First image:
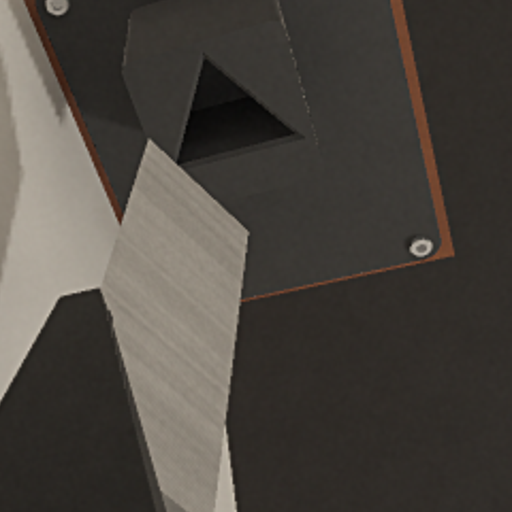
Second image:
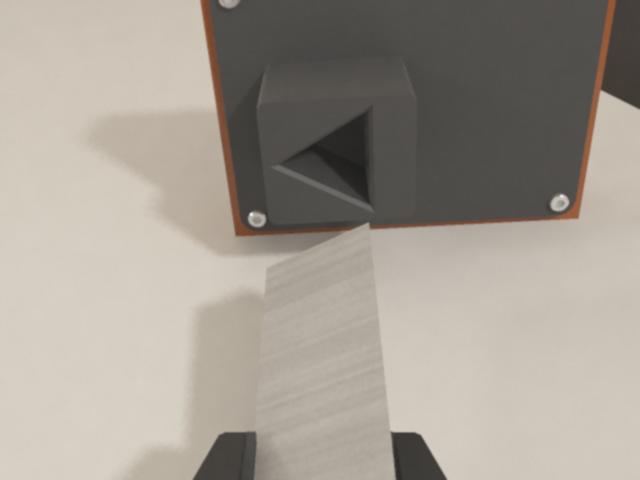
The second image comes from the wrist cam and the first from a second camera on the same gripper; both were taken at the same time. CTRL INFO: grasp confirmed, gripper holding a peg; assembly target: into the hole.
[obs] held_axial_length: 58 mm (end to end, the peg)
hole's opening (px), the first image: (225, 122)
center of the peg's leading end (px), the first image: (170, 206)
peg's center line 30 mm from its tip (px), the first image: (139, 326)
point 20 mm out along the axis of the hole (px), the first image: (229, 174)
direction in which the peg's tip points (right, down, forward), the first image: [0.20, -0.52, 0.83]
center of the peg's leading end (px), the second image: (332, 267)
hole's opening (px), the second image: (339, 163)
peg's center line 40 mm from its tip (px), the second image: (338, 423)
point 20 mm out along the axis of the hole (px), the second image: (341, 202)
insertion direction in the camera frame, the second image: [0.00, -0.54, 0.84]
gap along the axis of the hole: 30 mm
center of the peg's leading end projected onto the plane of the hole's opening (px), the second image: (330, 201)
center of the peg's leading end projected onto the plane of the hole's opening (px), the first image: (172, 125)
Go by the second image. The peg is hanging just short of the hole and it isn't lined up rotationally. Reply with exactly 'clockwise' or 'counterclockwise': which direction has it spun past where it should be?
clockwise
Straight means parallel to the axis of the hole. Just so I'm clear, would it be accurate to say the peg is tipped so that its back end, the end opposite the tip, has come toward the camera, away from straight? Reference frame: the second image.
No
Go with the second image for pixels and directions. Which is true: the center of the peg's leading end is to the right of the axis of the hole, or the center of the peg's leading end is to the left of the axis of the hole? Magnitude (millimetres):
left, 3 mm
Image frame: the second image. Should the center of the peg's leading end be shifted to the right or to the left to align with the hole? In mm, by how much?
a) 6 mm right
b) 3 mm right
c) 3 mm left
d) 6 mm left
b
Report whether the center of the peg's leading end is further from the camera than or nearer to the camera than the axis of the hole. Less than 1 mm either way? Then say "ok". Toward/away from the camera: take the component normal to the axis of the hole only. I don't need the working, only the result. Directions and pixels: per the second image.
further
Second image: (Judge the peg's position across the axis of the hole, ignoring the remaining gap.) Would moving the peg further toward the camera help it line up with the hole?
Yes
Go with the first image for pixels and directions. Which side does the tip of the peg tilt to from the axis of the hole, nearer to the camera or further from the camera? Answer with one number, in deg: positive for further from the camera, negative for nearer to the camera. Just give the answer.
-2
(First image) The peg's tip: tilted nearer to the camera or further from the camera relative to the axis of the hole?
nearer
